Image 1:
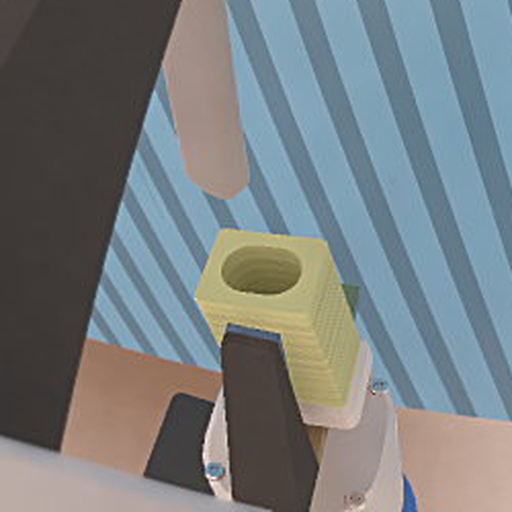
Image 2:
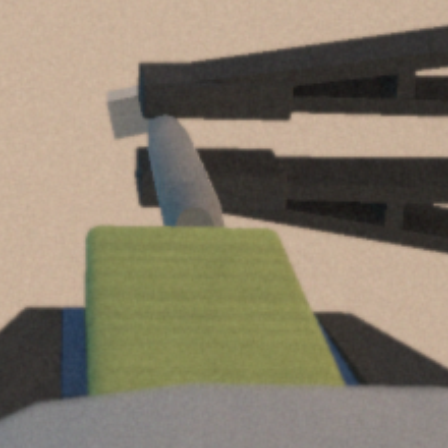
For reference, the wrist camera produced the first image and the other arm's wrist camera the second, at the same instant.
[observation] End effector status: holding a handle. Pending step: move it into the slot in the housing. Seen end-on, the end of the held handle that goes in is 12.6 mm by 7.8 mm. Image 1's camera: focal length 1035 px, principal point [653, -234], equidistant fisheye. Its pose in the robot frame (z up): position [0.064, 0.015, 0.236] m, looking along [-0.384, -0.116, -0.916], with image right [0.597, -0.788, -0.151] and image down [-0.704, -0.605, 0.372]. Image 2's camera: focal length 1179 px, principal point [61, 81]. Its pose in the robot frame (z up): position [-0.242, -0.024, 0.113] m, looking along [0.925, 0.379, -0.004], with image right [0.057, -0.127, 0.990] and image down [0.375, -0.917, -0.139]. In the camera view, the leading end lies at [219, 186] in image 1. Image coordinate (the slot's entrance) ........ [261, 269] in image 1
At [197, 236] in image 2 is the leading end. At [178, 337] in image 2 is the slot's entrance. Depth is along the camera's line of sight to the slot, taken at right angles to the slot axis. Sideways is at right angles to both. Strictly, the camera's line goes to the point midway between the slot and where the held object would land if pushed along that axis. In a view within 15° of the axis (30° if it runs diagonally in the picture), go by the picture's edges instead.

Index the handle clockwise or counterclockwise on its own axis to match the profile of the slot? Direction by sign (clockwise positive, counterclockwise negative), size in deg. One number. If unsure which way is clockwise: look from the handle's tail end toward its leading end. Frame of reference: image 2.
-14
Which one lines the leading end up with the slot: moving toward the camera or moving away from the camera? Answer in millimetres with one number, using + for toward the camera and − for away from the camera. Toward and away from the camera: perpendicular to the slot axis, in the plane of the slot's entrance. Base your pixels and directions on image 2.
2
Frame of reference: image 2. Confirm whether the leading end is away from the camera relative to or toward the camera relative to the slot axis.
Away
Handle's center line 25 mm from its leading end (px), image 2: [184, 196]
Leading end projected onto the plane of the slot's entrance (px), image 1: [260, 289]
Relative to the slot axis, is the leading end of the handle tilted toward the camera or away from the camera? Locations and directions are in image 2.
Toward
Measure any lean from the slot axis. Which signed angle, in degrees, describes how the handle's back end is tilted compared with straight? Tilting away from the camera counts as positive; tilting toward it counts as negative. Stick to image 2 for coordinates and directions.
+9°
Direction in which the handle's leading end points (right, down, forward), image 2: [-0.04, 0.11, -0.99]
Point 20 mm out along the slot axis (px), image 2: [164, 259]
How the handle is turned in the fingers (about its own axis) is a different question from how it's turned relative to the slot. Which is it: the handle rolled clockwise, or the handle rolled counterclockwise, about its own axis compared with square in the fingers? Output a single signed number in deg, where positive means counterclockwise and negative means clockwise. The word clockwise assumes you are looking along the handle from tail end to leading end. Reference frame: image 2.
-14
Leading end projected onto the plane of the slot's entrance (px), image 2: [227, 348]
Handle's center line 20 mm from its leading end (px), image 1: [205, 109]
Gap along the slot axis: 30 mm
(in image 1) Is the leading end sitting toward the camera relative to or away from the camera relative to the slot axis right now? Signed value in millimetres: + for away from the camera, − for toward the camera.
-5
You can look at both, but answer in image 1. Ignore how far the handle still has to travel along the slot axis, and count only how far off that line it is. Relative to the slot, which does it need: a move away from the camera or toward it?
away
